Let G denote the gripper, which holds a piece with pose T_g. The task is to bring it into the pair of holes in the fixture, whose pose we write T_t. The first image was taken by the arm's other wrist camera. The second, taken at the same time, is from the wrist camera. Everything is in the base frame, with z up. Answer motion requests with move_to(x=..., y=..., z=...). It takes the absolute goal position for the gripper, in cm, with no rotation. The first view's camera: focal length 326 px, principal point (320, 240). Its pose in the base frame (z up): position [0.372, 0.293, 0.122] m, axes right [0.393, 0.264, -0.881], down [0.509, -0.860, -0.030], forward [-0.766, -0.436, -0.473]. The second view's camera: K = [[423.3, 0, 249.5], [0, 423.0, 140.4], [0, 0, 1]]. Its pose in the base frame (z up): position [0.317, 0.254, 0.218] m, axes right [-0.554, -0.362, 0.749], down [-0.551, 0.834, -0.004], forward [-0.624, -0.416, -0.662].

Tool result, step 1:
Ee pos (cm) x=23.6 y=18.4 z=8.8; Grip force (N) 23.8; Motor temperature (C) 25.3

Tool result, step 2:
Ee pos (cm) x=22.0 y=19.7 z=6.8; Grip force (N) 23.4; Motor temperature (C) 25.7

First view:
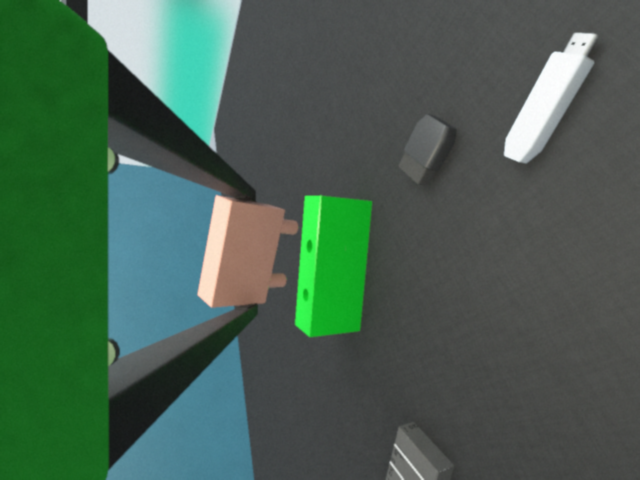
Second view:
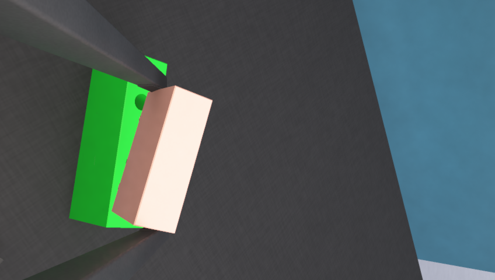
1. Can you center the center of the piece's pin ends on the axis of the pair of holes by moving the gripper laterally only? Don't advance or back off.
move_to(x=21.5, y=18.1, z=6.8)
